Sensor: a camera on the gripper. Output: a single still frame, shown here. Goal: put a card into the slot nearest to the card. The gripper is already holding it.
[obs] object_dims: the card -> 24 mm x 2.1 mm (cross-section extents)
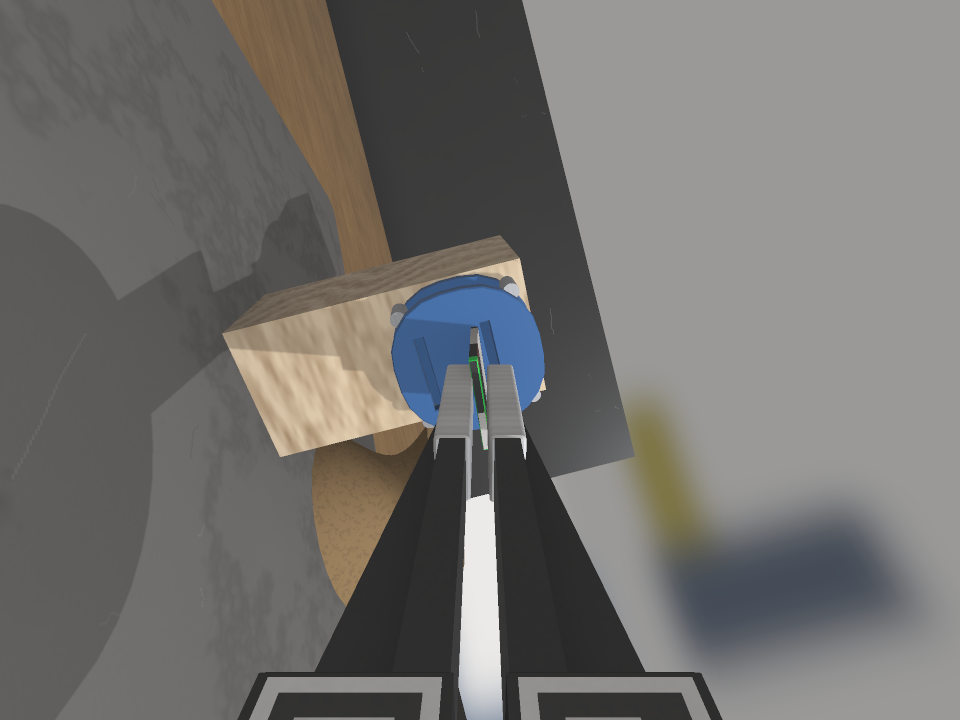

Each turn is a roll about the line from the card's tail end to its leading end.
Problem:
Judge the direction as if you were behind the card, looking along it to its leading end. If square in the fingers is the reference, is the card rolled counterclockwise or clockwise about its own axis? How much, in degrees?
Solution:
8.5° counterclockwise
